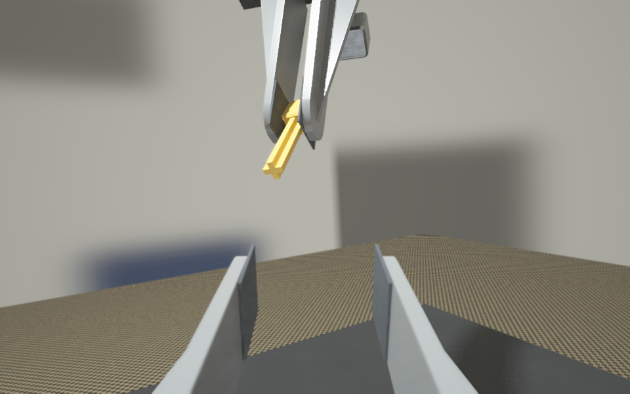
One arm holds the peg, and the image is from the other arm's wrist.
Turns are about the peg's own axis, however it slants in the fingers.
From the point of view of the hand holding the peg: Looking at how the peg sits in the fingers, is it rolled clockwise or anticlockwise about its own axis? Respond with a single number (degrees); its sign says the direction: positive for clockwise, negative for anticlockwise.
8

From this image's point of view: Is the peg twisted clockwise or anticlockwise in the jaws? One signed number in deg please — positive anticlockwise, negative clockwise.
8
